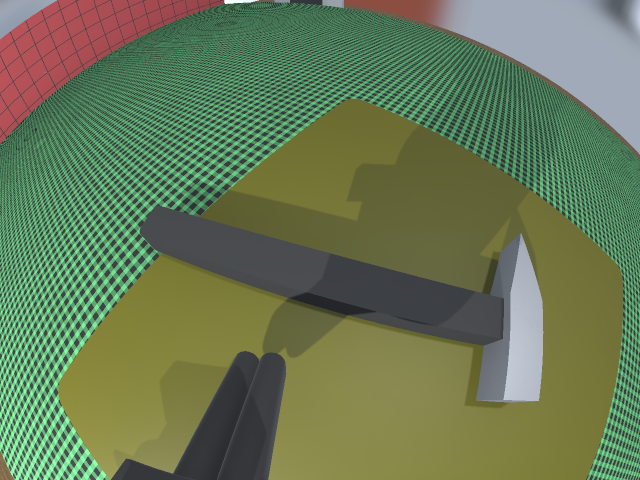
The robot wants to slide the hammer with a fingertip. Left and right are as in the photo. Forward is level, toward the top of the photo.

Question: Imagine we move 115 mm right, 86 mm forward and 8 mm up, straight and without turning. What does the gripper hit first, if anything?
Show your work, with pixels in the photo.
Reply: Path of the gripper's tip: [260, 367] to [449, 221]
Height above the table: 15 mm to 23 mm
After 46 mm, a finger hits the hammer at [356, 305].
Answer: The hammer

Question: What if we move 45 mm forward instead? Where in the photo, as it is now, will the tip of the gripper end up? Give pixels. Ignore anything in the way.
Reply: [266, 285]

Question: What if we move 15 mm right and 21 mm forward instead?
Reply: [291, 328]

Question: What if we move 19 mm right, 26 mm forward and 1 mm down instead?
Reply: [299, 320]

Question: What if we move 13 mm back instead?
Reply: [259, 391]
